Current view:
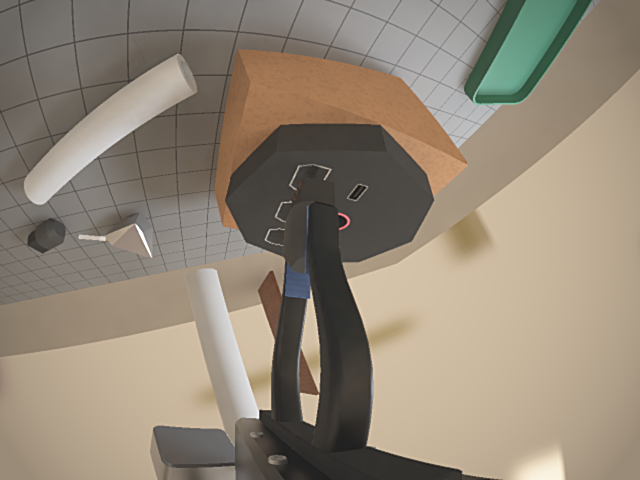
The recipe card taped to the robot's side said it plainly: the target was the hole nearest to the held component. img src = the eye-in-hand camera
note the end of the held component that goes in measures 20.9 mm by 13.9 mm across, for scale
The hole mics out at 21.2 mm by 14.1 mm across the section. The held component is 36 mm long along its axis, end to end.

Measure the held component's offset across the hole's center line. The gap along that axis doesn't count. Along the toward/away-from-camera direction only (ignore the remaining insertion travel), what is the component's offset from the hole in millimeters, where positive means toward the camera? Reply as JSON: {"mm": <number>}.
{"mm": 5.2}
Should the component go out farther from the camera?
Yes
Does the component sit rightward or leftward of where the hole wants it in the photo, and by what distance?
Rightward, 1.4 mm
